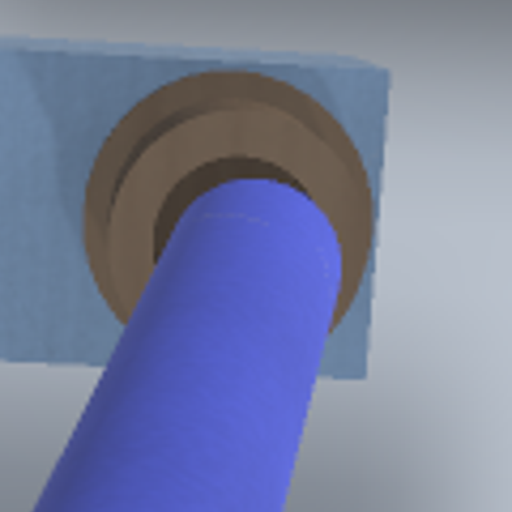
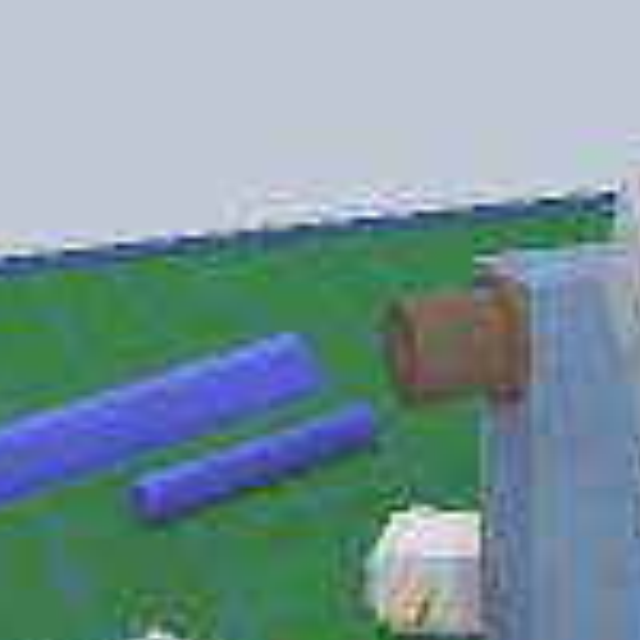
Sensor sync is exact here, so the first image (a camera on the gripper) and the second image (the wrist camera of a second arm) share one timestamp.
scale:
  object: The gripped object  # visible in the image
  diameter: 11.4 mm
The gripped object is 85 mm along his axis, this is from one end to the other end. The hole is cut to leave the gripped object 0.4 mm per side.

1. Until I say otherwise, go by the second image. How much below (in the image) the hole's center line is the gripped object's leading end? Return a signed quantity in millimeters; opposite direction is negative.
-0.3
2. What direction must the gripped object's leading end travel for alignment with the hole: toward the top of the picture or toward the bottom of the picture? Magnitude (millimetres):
Down, 0.3 mm
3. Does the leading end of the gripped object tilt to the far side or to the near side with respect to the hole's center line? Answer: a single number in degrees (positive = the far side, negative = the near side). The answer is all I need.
+6
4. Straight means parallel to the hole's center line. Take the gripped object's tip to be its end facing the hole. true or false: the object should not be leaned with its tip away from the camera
true
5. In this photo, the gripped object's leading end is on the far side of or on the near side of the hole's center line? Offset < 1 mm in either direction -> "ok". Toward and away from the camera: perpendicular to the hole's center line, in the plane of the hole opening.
ok
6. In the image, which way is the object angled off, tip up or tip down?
Tip up
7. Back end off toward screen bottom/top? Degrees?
Toward screen bottom, 10°
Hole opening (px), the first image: (237, 244)
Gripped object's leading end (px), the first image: (253, 266)
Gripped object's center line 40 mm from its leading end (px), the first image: (179, 467)
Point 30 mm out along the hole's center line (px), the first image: (260, 294)
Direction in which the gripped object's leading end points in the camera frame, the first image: [0.14, -0.46, 0.88]
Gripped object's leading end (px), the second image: (299, 365)
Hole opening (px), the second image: (399, 353)
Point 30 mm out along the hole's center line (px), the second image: (225, 376)
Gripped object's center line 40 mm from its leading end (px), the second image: (73, 440)
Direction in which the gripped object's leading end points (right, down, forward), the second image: [0.89, -0.29, 0.36]
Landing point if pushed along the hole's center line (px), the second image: (398, 351)
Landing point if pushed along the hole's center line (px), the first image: (241, 240)
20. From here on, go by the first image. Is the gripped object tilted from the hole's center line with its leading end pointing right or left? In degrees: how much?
Right, 8°
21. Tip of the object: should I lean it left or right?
Left.
